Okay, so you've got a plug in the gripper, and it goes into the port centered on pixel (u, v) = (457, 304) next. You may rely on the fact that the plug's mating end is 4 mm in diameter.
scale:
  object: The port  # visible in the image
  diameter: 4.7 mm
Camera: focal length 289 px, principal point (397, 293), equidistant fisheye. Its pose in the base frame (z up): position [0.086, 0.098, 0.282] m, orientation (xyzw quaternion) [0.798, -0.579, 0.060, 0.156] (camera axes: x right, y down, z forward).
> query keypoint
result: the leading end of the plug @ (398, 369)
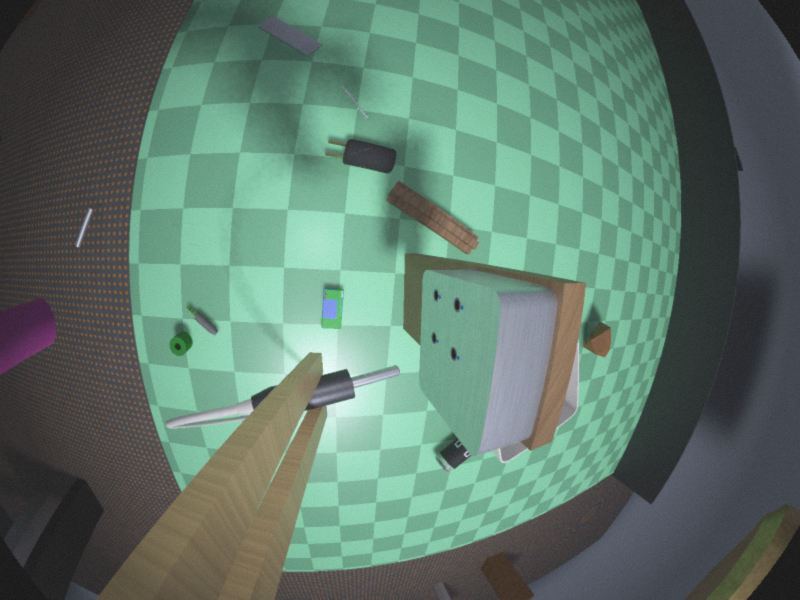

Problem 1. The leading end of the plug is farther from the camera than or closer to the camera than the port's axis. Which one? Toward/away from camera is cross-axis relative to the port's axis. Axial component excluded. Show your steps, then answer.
Leading end at (398, 369), port at (457, 304)
Gap along the axis ≈ 32.6 mm
Pushed straight in, it lands at (477, 359)
Its miss has a component of 14.9 px closer to the camera
Scale that way ≈ 1.16 px/mm
Offset = 14.9 / 1.16 = 12.8 mm
So: closer

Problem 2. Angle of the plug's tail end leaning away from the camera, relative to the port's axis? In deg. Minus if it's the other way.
-4

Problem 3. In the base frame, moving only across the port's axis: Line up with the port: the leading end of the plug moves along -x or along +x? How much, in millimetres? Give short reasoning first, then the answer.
Move down in the image ≈ -23.6 mm, along [-0.89, -0.30, 0.34]
Move farther from the camera ≈ 12.9 mm, along [-0.32, -0.11, -0.94]
x: -23.6 × -0.89 + 12.9 × -0.32 = 16.9 mm
So: 16.9 mm +x

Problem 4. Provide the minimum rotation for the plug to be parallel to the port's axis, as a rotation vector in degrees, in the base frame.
[-7, -2, -8]

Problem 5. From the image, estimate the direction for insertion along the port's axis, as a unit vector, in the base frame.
[0.32, -0.95, 0.00]

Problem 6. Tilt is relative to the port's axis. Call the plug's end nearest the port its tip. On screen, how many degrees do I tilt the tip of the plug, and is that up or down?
9°, down

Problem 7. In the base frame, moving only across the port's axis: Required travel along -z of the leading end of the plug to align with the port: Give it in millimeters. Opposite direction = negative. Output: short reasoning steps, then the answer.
Move down in the image ≈ -23.6 mm, along [-0.89, -0.30, 0.34]
Move farther from the camera ≈ 12.9 mm, along [-0.32, -0.11, -0.94]
z: -23.6 × 0.34 + 12.9 × -0.94 = -20.2 mm
So: 20.2

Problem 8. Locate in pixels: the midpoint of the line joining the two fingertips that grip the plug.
(319, 383)

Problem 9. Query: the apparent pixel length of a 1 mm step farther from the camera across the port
1.1

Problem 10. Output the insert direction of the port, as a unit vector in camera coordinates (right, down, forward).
[0.96, -0.04, 0.27]

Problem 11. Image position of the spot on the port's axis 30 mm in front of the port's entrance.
(391, 308)

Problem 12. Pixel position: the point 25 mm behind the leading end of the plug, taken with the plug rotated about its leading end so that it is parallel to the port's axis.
(328, 376)
